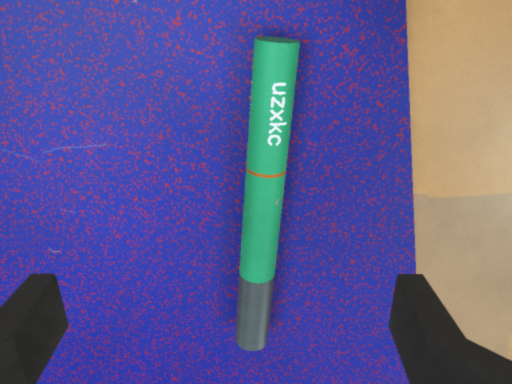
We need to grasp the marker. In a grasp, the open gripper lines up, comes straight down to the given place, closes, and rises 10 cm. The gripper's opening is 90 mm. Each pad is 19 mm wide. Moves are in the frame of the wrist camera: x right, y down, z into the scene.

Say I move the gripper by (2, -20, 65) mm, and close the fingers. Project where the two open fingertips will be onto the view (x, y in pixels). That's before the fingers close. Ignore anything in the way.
(136, 216) and (349, 215)

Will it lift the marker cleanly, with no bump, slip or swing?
Yes
